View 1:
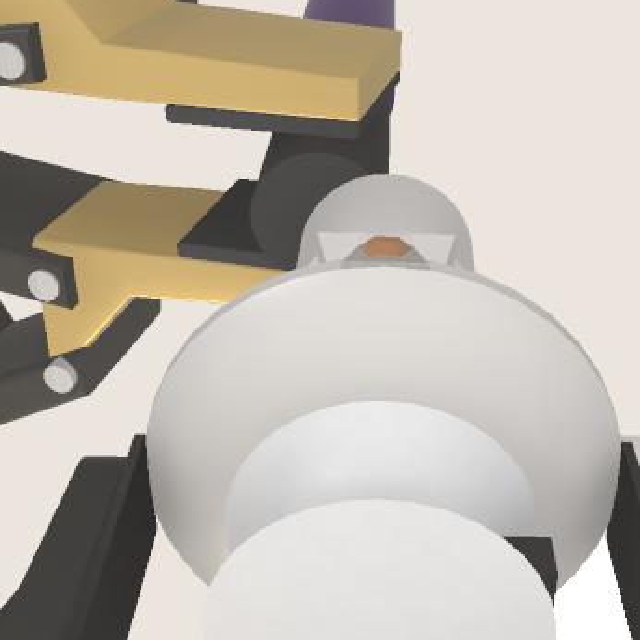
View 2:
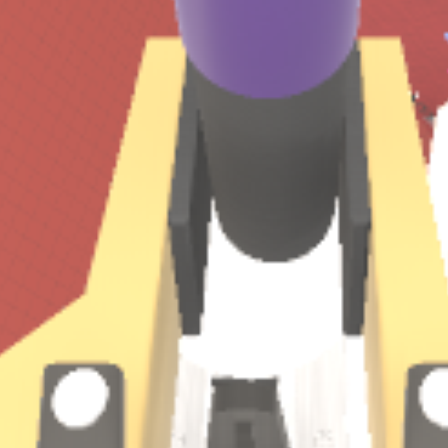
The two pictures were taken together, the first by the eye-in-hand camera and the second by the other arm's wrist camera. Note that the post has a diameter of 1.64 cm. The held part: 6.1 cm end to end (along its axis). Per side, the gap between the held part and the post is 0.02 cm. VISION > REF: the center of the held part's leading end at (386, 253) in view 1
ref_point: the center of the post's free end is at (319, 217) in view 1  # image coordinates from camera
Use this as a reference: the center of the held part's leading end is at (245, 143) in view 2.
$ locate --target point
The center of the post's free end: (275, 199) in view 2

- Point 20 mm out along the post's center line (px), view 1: (306, 298)
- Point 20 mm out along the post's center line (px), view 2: (277, 251)
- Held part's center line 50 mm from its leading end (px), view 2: (256, 263)
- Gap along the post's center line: 0.2 mm
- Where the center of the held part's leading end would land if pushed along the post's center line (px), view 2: (245, 142)
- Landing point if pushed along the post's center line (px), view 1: (386, 252)

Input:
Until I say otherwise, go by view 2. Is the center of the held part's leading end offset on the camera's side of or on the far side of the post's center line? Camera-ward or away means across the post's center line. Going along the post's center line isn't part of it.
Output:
Far side

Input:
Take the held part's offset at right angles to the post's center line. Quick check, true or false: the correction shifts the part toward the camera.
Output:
True

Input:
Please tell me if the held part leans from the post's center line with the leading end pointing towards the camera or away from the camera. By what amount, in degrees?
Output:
0 deg

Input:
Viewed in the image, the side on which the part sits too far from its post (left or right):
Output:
Left

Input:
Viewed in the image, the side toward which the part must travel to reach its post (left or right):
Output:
Right

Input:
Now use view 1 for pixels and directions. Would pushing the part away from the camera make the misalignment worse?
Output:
Yes

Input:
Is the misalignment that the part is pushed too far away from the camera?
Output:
Yes
